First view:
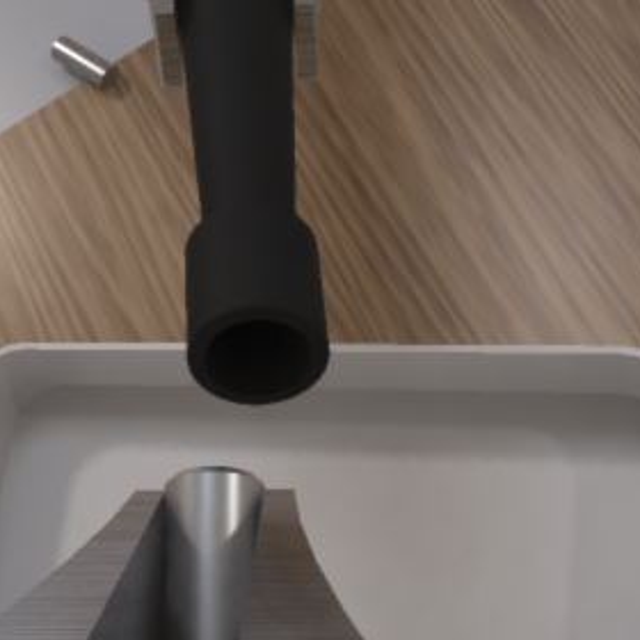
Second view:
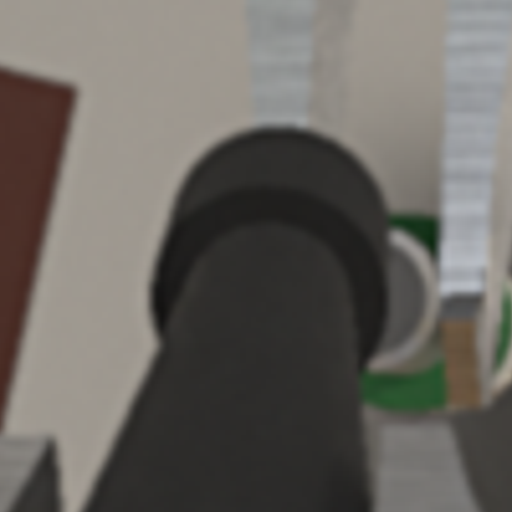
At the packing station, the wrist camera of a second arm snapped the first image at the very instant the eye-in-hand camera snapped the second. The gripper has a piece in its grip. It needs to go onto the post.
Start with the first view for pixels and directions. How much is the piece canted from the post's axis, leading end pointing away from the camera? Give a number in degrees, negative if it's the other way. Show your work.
Leading end at [258, 359]
50 mm back along its center line: [241, 104]
If it were straight, that would be at [259, 4]
The difference has a component of 81.2 px farther from the camera
At about 4.75 px/mm, that's 81.2 / 4.75 = 17.1 mm
Its rear end leans asin(17.1 / 50) = 20° that way, so its leading end points closer to the camera
=> -20

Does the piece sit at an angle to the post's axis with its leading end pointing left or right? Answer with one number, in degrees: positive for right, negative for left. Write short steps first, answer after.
Leading end at [258, 359]
50 mm back along its center line: [241, 104]
If it were straight, that would be at [259, 4]
The difference has a component of 16.7 px left
At about 7.28 px/mm, that's 16.7 / 7.28 = 2.3 mm
Its rear end leans asin(2.3 / 50) = 3° that way, so its leading end points right
=> +3

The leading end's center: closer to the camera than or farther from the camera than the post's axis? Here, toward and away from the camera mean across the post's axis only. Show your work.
Leading end at [258, 359], post at [215, 479]
Gap along the axis ≈ 13.6 mm
Pushed straight on, it lands at [258, 466]
Its miss has a component of 13.1 px closer to the camera
Scale that way ≈ 2.62 px/mm
Offset = 13.1 / 2.62 = 5.0 mm
=> closer

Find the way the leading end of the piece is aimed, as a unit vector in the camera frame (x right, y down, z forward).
[0.07, 0.82, -0.56]

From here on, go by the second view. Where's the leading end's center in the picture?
[280, 232]

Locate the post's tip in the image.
[367, 296]

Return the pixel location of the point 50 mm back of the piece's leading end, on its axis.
[242, 462]

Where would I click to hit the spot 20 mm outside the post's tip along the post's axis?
[342, 286]

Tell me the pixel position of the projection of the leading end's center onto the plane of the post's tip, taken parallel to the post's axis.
[301, 242]
